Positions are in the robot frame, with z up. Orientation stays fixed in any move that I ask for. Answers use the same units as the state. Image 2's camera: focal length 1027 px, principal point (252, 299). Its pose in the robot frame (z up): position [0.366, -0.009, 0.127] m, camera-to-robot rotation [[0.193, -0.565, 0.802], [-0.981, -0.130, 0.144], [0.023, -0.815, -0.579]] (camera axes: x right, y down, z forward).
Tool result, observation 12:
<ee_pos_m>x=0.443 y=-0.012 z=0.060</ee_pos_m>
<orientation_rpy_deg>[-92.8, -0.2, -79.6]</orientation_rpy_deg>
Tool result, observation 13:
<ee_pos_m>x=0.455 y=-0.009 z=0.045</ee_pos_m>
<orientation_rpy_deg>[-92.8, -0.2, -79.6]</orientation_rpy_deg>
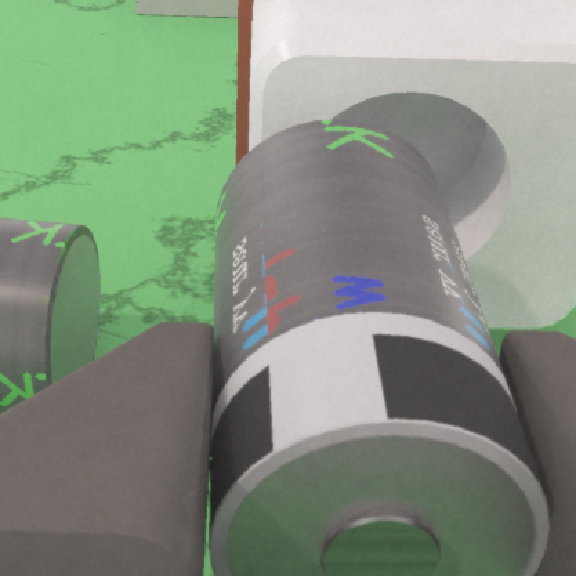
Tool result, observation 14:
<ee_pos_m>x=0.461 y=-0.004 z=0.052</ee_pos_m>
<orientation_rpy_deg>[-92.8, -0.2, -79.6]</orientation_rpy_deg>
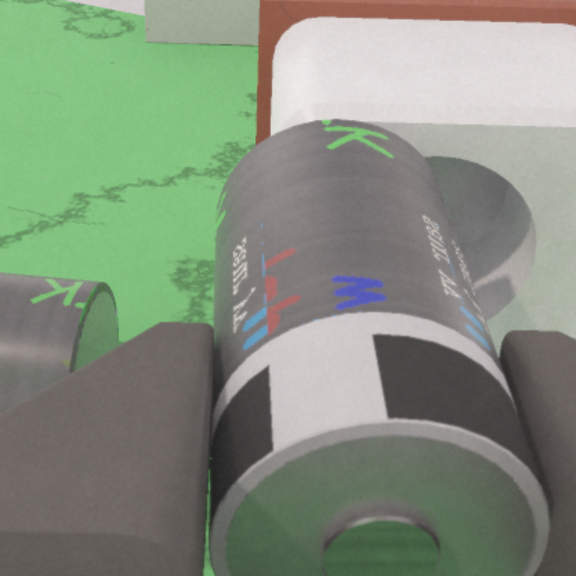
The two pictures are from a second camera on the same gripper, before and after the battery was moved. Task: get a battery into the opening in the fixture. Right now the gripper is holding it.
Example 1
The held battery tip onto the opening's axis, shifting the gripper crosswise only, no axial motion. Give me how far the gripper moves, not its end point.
x=0.003 y=-0.015 z=-0.008

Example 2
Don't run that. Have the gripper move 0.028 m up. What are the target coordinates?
x=0.461 y=-0.004 z=0.080
